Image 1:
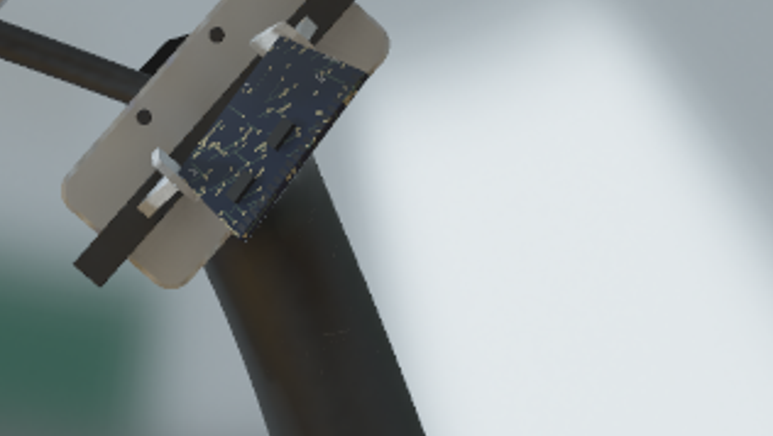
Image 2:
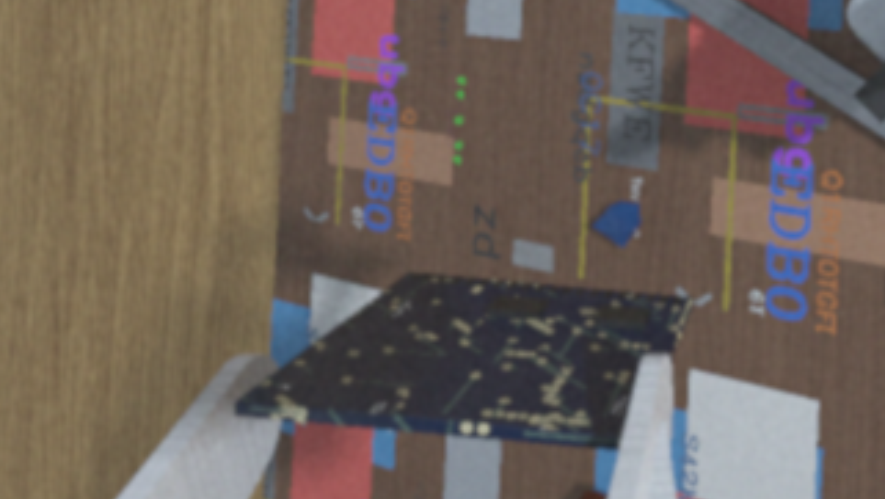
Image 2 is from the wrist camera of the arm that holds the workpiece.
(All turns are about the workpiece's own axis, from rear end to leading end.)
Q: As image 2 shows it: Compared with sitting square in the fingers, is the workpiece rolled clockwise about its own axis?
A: yes
